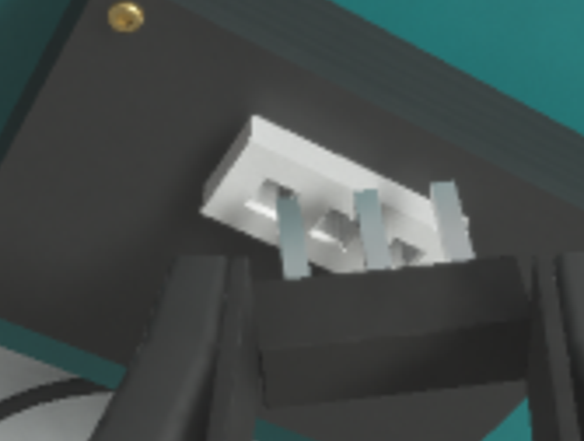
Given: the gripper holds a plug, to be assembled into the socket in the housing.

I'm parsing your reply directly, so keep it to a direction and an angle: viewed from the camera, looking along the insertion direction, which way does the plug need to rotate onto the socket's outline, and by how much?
clockwise 33°
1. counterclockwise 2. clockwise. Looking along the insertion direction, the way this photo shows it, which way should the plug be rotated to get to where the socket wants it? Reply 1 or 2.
2
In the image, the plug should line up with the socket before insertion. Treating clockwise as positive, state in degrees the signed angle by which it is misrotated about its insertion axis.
-33°
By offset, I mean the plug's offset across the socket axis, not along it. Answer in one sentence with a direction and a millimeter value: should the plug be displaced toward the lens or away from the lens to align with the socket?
It should be displaced 10.3 mm away from the lens.
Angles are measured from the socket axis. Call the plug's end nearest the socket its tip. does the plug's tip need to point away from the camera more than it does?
yes
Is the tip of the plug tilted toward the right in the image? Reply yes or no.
no
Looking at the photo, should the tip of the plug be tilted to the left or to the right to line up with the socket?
To the right.
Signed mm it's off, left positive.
-4.5 mm
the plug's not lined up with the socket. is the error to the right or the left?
to the right
